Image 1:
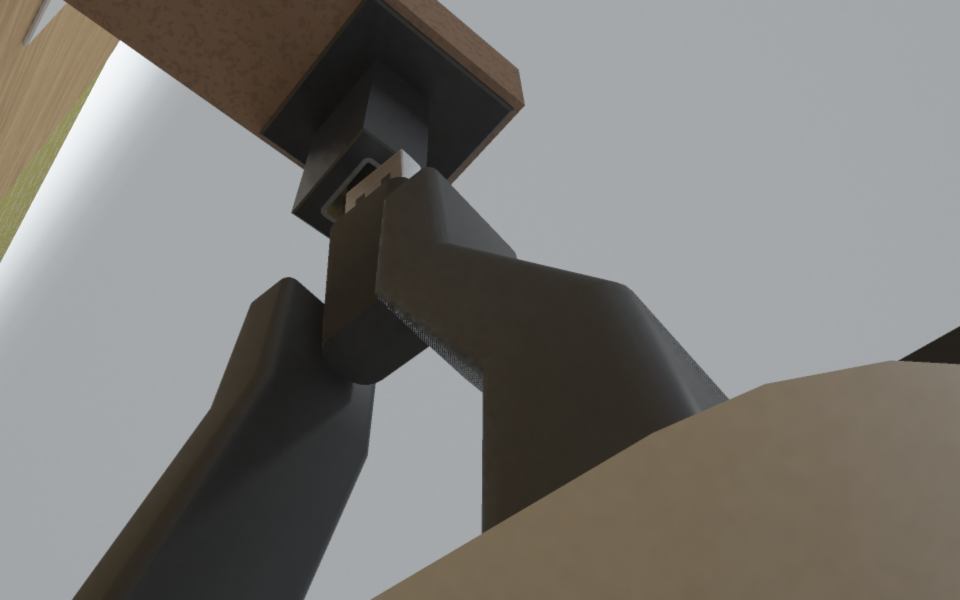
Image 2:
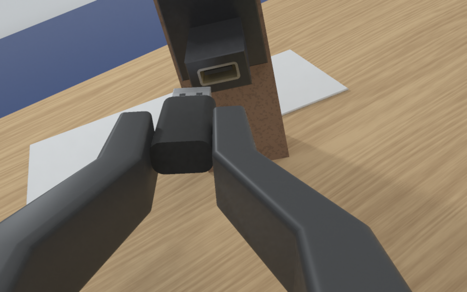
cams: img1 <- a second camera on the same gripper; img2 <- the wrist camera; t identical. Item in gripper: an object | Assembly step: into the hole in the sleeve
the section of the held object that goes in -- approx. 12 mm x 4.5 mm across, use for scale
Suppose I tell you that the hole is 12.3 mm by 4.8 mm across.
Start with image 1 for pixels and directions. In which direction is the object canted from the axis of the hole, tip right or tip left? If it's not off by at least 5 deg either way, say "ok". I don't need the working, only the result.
ok

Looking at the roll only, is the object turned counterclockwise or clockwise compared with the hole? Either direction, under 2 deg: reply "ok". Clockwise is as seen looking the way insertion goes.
clockwise

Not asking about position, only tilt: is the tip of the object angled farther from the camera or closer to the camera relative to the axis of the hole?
closer

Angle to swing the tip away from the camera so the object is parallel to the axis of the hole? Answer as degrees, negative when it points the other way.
2

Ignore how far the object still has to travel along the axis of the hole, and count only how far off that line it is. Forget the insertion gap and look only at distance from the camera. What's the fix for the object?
Move it away from the camera.
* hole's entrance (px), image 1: x=357, y=194
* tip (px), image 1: x=383, y=180
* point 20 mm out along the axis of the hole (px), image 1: x=346, y=256
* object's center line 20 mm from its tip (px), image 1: x=383, y=250
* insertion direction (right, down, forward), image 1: [-0.03, -0.56, 0.83]
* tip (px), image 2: x=192, y=93
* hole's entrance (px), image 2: x=218, y=74
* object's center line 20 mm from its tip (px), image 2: x=188, y=121
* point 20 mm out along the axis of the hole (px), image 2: x=219, y=102
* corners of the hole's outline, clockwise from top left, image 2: x=199, y=71, x=235, y=63, x=238, y=76, x=203, y=84
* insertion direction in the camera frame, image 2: [-0.04, -0.57, 0.82]
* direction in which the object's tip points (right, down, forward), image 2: [-0.01, -0.51, 0.86]
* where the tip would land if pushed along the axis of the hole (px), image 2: x=194, y=81
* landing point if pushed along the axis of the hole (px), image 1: x=386, y=155

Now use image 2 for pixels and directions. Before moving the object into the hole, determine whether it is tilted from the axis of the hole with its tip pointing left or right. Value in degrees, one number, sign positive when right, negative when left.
2

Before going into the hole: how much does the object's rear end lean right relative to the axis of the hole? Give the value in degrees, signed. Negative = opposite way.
-2

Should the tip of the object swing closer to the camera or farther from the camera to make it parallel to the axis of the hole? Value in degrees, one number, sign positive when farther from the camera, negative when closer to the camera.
-4

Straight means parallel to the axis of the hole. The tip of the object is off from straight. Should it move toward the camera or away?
toward
